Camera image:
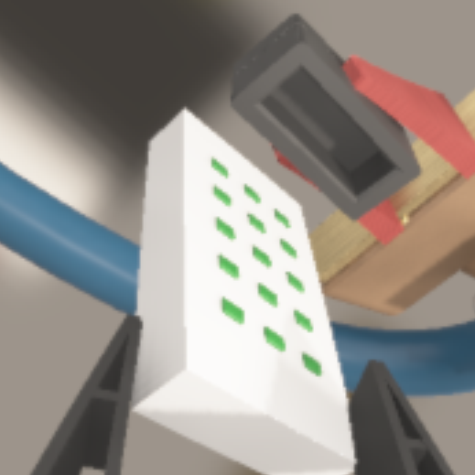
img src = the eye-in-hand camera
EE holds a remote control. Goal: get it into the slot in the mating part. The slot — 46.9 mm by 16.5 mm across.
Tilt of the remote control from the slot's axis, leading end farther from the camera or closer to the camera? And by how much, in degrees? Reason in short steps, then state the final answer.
Leading end at [227, 174]
50 mm back along its center line: [241, 303]
If it were straight, that would be at [220, 299]
The difference has a component of 6.2 px farther from the camera
At about 3.67 px/mm, that's 6.2 / 3.67 = 1.7 mm
Its tail end leans asin(1.7 / 50) = 2° that way, so its leading end points closer to the camera
Final answer: Closer, 2 degrees
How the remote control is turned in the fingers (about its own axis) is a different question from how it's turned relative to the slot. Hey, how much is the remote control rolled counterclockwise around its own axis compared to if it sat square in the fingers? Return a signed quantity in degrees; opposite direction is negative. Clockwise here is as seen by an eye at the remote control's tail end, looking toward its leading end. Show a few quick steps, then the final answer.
Across its leading end, its midline runs from [210, 189] to [245, 159]
Square in the fingers, that would run from [222, 194] to [233, 153]
So it's rolled about 31° clockwise
Final answer: -31
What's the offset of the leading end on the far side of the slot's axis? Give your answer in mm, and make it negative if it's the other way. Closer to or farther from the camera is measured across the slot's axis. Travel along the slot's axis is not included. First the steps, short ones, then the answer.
Leading end at [227, 174], slot at [330, 138]
Gap along the axis ≈ 31.2 mm
Pushed straight in, it lands at [231, 123]
Its miss has a component of 22.3 px closer to the camera
Scale that way ≈ 2.87 px/mm
Offset = 22.3 / 2.87 = 7.8 mm
Final answer: -7.8
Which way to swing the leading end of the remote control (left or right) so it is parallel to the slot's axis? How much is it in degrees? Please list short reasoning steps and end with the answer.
Leading end at [227, 174]
50 mm back along its center line: [241, 303]
If it were straight, that would be at [220, 299]
The difference has a component of 20.6 px right
At about 4.86 px/mm, that's 20.6 / 4.86 = 4.2 mm
Its tail end leans asin(4.2 / 50) = 5° that way, so its leading end points left
Final answer: Right, 5 degrees
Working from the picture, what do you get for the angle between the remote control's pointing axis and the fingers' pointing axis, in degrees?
10 degrees
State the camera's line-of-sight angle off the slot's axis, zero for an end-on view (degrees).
28 degrees
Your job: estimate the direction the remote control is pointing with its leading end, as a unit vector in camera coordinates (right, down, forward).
[-0.09, -0.70, 0.71]
